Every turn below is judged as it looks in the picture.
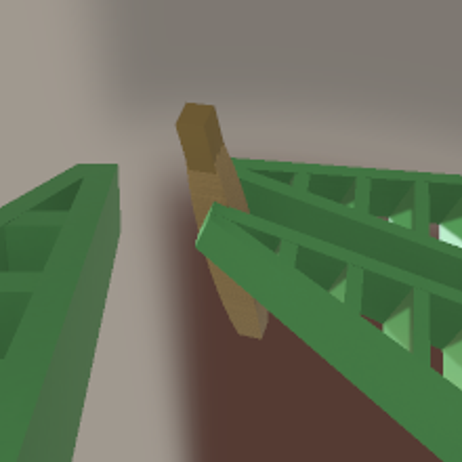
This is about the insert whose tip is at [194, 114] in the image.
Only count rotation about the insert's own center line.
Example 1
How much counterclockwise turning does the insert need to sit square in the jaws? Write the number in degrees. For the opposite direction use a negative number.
9
